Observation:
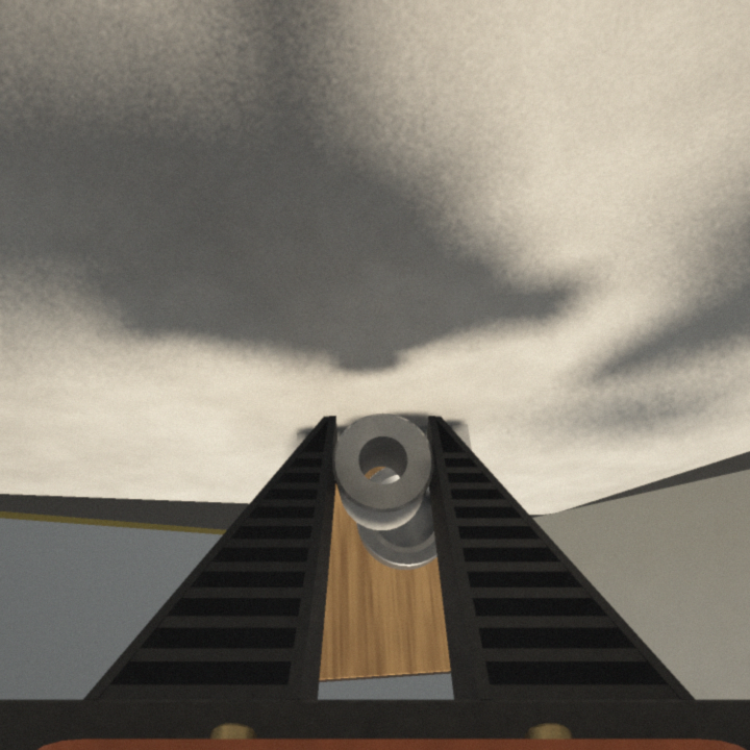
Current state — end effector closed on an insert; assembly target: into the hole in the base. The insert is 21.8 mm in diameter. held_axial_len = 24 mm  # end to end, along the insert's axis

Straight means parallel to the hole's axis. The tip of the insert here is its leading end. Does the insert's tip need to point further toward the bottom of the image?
Yes
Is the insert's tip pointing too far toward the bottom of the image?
No
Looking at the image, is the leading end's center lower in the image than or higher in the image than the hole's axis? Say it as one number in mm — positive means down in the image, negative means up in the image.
2.6
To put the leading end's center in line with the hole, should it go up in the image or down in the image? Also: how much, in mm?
up, 2.6 mm
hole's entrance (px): (405, 512)
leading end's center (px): (381, 486)
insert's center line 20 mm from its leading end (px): (382, 464)
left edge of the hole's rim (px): (373, 511)
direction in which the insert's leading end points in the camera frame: [0.00, 0.45, 0.89]
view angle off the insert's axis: 13 degrees
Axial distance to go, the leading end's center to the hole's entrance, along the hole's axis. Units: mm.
Can't tell exactly when looking along the axis: about 30 to 47 mm. A look from the side would settle it.
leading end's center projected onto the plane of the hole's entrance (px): (379, 519)
